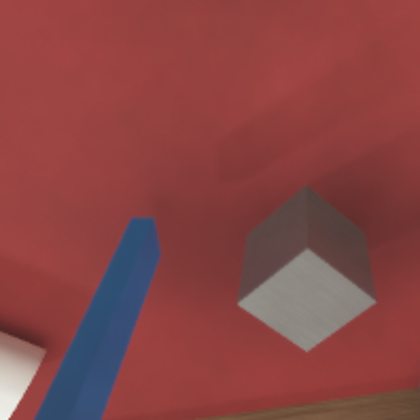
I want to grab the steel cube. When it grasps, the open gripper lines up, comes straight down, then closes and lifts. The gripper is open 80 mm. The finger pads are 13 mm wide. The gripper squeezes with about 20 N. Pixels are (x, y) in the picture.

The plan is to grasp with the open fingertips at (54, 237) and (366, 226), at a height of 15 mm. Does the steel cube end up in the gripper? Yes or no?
No
